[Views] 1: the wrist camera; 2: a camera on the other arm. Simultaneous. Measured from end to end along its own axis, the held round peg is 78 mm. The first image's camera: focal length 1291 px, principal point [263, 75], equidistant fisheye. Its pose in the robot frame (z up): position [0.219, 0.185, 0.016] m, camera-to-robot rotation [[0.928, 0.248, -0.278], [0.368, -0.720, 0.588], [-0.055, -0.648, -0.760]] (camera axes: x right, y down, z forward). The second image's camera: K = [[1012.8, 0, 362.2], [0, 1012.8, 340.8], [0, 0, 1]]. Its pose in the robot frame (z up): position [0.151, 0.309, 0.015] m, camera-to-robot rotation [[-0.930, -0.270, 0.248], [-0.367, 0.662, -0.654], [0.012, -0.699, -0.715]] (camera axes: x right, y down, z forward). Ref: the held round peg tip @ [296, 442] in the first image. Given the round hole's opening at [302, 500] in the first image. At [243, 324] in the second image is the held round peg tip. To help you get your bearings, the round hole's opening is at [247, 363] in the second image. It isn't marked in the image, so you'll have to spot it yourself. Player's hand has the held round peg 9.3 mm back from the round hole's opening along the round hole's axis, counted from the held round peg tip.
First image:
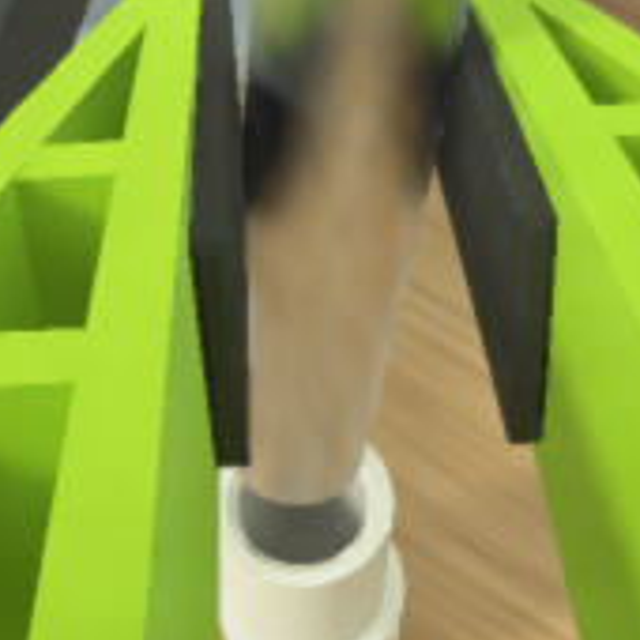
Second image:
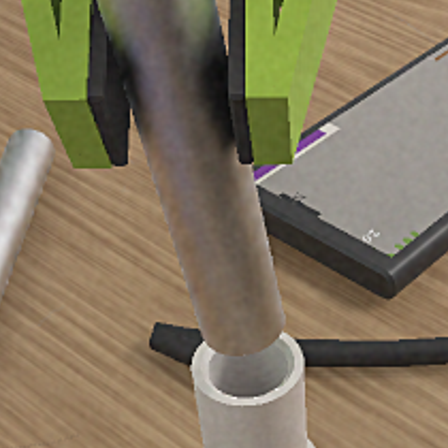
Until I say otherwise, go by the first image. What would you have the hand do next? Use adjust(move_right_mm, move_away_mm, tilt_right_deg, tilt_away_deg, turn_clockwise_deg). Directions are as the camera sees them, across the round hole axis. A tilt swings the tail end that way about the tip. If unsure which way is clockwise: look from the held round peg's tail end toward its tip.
adjust(0.1, -1.5, -6, -3, 0)
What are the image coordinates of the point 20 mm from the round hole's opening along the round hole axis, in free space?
[294, 402]
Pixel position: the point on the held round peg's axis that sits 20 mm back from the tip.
[316, 310]
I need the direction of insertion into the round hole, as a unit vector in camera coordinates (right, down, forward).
[0.05, 0.65, 0.76]
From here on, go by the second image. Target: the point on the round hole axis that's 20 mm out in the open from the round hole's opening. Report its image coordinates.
[236, 256]
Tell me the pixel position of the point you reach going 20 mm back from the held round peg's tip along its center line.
[213, 213]
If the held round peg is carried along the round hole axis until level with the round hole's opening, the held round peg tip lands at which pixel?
[247, 371]
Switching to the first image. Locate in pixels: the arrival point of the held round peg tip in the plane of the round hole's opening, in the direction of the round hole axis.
[300, 485]
